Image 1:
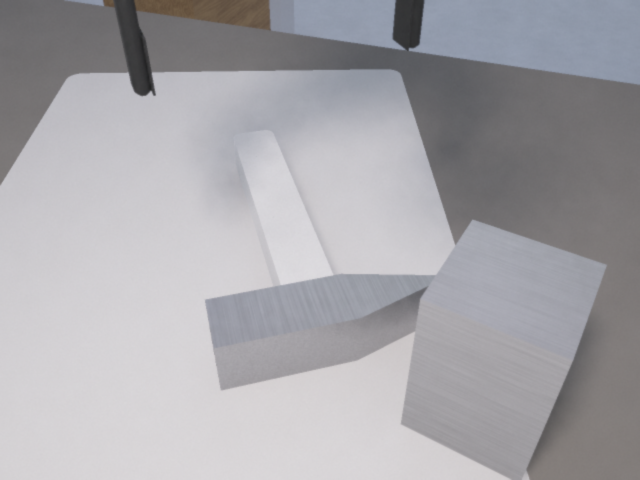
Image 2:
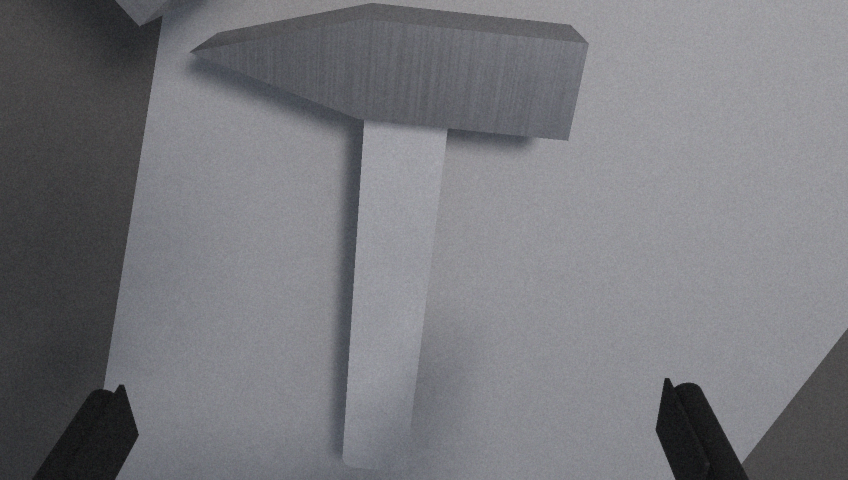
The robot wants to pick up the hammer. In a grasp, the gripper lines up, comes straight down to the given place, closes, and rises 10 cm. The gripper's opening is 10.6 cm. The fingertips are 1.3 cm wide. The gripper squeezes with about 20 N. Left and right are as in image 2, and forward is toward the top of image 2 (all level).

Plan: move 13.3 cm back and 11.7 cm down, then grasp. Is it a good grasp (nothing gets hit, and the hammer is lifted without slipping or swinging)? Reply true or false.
false

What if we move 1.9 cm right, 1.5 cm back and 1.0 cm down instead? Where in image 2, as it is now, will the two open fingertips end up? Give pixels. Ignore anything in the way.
[248, 430] and [722, 425]

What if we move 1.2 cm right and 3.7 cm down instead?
[236, 308] and [662, 302]

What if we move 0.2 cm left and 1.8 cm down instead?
[154, 354] and [625, 348]

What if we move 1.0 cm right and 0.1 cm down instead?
[181, 405] and [705, 400]

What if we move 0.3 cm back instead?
[135, 420] and [657, 415]

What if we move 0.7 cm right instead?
[165, 410] and [693, 404]
